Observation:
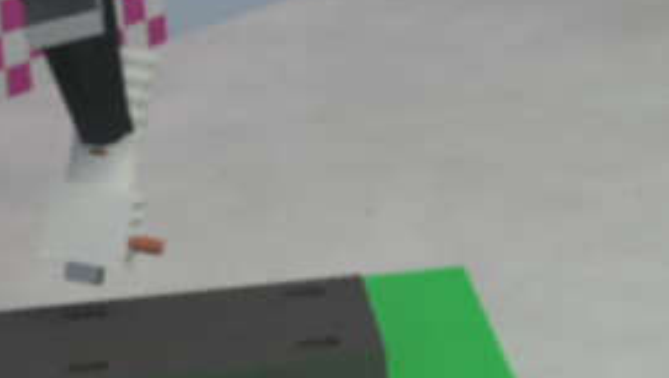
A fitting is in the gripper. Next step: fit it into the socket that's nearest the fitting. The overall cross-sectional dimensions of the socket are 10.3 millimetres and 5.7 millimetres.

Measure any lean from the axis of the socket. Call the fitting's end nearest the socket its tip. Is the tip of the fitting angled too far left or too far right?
Too far left

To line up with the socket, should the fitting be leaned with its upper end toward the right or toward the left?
Its upper end should be leaned toward the left.

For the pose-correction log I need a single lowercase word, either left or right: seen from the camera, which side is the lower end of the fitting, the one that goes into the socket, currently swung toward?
left

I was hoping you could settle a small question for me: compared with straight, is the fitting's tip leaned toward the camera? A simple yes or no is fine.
Yes

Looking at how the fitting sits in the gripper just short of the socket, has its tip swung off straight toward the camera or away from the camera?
Its tip has swung 14° toward the camera.

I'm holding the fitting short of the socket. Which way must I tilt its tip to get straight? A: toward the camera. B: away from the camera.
B

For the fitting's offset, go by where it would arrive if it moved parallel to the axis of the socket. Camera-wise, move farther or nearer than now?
Farther
